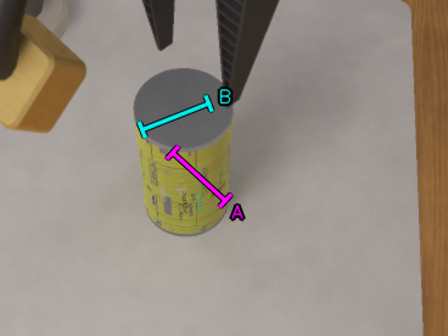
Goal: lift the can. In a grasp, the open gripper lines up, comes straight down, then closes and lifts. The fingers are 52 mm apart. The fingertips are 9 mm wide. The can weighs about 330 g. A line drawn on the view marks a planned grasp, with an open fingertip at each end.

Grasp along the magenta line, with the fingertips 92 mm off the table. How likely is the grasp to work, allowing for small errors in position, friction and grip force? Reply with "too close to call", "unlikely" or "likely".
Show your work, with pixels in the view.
Open fingertips: [172, 152] and [225, 200]
Way in: a finger hits the can at [173, 120].
Answer: unlikely
